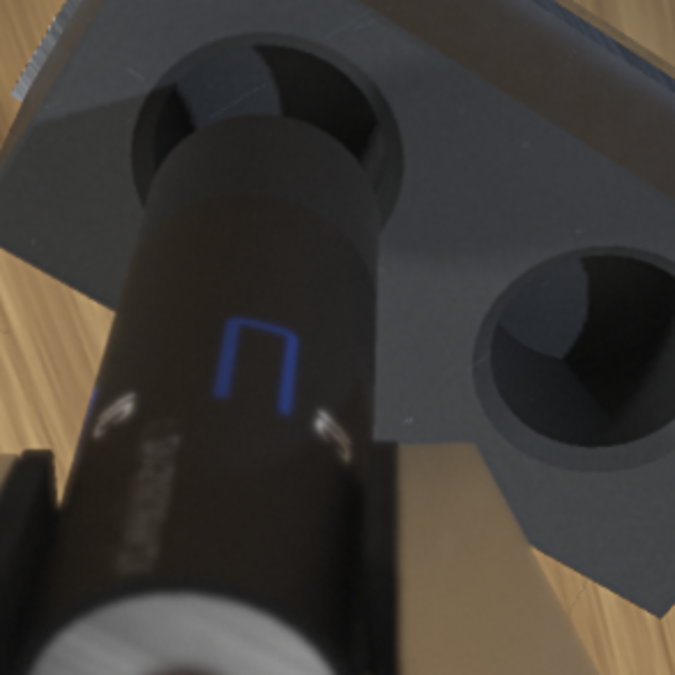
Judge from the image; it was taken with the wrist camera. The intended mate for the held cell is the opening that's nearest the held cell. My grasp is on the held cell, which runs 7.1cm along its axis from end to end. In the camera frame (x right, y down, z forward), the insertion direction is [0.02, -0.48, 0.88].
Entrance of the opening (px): [267, 163]
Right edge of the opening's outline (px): [382, 179]
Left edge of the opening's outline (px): [151, 146]
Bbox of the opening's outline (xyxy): [151, 52, 383, 267]
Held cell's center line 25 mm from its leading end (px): [242, 354]
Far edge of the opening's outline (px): [253, 266]
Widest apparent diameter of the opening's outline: 234 px
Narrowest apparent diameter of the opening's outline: 214 px
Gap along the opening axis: 11.9 mm
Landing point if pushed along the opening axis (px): [270, 168]
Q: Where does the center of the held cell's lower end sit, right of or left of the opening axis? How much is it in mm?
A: 0.3 mm right
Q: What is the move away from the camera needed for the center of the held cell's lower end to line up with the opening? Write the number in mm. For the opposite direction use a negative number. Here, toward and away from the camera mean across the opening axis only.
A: -0.6
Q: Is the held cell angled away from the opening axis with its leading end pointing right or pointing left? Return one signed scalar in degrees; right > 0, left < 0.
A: 0
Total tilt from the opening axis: 0°
